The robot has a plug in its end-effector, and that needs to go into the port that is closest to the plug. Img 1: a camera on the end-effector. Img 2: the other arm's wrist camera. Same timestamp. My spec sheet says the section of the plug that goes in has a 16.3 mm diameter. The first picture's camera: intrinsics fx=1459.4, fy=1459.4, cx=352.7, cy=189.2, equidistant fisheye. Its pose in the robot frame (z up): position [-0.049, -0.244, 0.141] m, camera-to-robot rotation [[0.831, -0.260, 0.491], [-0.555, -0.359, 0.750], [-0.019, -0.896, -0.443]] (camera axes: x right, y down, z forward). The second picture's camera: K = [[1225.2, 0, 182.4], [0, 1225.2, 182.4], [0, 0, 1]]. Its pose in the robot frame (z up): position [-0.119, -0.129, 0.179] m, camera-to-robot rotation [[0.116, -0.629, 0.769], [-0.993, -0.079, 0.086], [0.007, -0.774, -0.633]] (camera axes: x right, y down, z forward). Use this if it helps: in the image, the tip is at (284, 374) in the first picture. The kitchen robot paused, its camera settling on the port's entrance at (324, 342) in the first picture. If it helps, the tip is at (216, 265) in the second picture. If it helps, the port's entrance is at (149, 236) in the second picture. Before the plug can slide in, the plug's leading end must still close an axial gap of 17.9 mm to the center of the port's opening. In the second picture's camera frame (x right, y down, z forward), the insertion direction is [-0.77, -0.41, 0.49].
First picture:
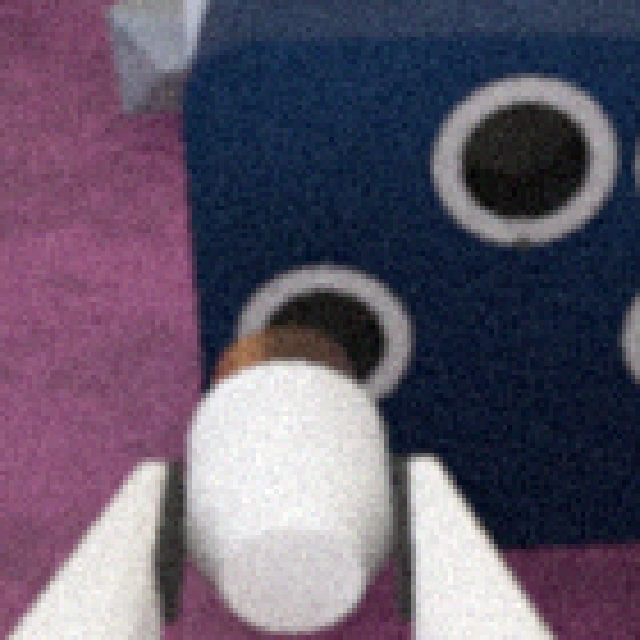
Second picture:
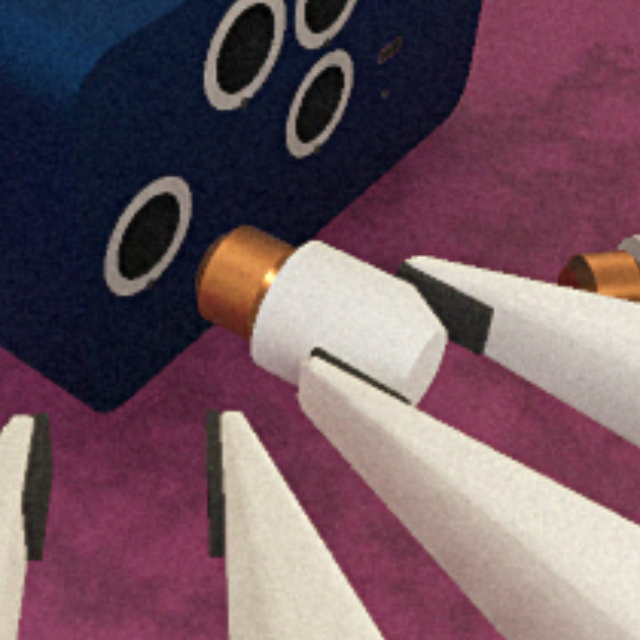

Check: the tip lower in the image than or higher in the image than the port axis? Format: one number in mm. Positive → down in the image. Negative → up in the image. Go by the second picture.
-1.2
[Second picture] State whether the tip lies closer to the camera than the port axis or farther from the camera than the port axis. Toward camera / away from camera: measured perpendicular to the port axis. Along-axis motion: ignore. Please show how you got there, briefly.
The second picture: tip at (216, 265), port at (149, 236)
The first picture: tip at (284, 374), port at (324, 342)
Let g be the gap along the axis, d the offset away from the second picture's camera, and s the offset downward in the second picture
s ≈ -1.2 mm
In the second picture it looks 11.5 mm out along the axis: 0.87 g + 0.5 d = 11.5
In the first picture it looks -4.7 mm across the axis (right is positive): 0.67 d - 0.74 s = -4.7
Solving: g = 18.0 mm, d = -8.3 mm
So: closer
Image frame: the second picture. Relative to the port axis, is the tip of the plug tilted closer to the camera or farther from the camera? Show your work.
Tip at (216, 265)
30 mm back along its center line: (381, 350)
If it were straight, that would be at (376, 357)
The difference has a component of 1.9 px farther from the camera
At about 2.13 px/mm, that's 1.9 / 2.13 = 0.9 mm
Its tail end leans asin(0.9 / 30) = 2° that way, so its tip points closer to the camera
So: closer
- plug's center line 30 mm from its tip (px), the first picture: (290, 536)
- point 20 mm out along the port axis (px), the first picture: (323, 432)
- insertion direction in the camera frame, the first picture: [-0.01, -0.44, 0.90]
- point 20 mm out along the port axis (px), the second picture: (241, 289)
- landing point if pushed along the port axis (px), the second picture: (131, 217)
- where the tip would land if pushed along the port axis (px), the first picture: (288, 296)
